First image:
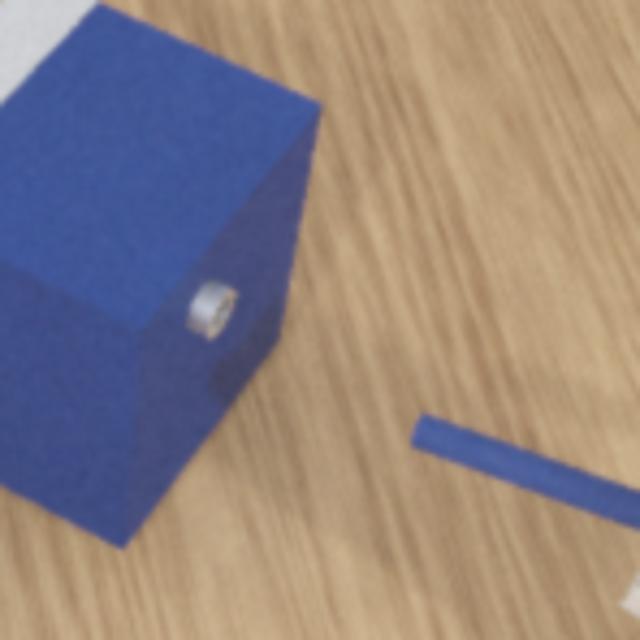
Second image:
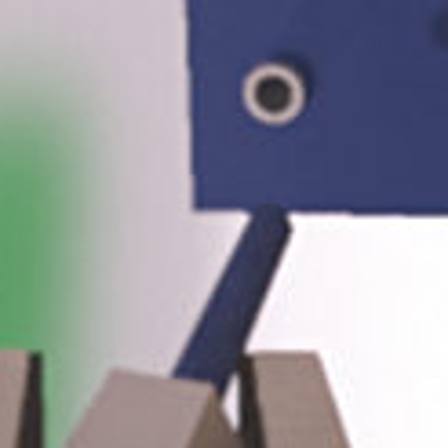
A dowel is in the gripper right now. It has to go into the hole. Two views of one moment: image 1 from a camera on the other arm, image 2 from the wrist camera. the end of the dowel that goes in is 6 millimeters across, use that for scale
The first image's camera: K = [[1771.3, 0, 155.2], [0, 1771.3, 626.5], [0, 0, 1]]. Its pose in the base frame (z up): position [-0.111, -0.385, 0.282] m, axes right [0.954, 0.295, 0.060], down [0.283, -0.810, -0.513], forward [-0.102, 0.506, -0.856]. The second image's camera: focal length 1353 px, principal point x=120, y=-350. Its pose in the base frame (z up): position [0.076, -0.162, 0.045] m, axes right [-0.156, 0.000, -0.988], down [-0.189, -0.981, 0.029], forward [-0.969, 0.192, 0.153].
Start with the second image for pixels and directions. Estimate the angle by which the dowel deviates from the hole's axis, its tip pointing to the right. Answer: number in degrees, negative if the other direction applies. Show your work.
Tip at x=271, y=226
30 mm back along its center line: x=213, y=351
If it were straight, that would be at x=259, y=358
The difference has a component of 46.0 px to the left
At about 9.5 px/mm, that's 46.0 / 9.5 = 4.8 mm
Its tail end leans asin(4.8 / 30) = 9° that way, so its tip points to the right
Answer: 9

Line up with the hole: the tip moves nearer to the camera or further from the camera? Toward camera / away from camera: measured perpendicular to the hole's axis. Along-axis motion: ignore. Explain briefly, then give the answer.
The second image: tip at x=271, y=226, hole at x=273, y=94
The first image: tip at x=418, y=430, hole at x=221, y=314
Let g be the gap along the axis, d the offset away from the second image's camera, and s the offset to the right in the second image
s ≈ 1.4 mm
In the second image it looks 16.0 mm out along the axis: 0.36 g + 0.93 d - 0.01 s = 16.0
In the first image it looks 37.0 mm out along the axis: 0.96 g - 0.19 d + 0.18 s = 37.0
Solving: g = 38.7 mm, d = 2.2 mm
Answer: Nearer

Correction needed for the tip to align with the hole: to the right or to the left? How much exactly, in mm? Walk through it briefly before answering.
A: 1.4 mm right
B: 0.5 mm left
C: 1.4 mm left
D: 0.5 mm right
Tip at x=271, y=226, hole at x=273, y=94
Gap along the axis ≈ 38.5 mm
Pushed straight in, it lands at x=281, y=110
Its miss has a component of 9.3 px to the right
Scale that way ≈ 6.48 px/mm
Offset = 9.3 / 6.48 = 1.4 mm
Answer: C
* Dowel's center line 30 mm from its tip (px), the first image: x=593, y=493
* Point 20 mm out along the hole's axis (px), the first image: x=326, y=366
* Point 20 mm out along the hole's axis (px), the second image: x=267, y=147
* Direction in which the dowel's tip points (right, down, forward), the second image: [0.31, -0.04, 0.95]
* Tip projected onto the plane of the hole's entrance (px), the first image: x=213, y=328
